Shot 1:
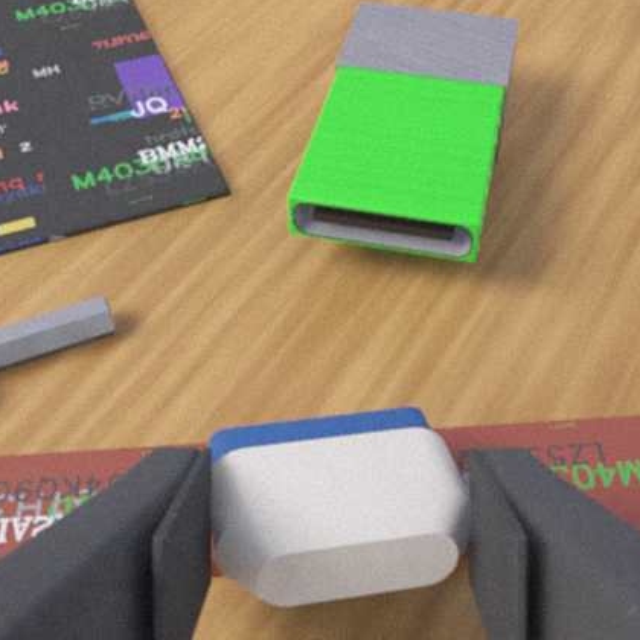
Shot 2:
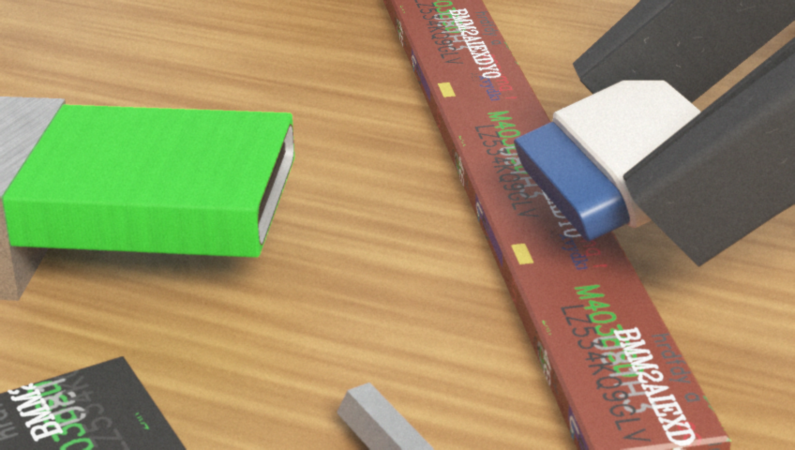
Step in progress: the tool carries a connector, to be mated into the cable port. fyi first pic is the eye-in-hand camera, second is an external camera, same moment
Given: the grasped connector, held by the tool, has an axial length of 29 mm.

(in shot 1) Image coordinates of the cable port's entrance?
(381, 229)

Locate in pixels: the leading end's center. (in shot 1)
(318, 436)

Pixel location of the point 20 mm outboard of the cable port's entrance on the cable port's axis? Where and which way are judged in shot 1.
(360, 305)

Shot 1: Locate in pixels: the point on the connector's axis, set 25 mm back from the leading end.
(352, 548)

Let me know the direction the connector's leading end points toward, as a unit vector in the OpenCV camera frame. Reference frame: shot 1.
[-0.20, -0.39, 0.90]

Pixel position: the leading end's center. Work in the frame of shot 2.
(548, 188)

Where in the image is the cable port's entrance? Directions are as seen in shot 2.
(276, 182)

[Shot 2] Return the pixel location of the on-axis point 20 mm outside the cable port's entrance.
(385, 186)

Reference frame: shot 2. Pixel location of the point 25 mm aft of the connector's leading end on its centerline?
(673, 130)

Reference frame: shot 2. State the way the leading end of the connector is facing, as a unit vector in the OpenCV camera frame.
[-0.90, 0.42, -0.09]

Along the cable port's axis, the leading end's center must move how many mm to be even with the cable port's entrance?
49.5 mm

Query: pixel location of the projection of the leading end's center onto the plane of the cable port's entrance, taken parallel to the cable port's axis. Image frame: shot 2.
(275, 177)

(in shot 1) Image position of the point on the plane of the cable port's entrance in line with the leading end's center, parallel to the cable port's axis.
(378, 224)

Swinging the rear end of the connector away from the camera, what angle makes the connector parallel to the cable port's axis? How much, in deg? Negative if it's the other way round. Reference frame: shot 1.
23

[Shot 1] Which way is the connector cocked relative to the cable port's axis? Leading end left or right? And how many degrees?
Left, 20 degrees

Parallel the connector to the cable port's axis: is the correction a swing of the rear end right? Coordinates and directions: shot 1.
No

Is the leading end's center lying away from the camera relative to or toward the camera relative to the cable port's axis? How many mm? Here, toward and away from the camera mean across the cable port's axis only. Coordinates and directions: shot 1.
Toward, 1.1 mm

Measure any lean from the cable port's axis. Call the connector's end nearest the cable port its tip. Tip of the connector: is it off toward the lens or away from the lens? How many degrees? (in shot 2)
Toward the lens, 13°

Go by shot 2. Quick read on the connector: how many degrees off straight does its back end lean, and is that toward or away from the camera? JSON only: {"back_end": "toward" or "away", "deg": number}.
{"back_end": "away", "deg": 13}
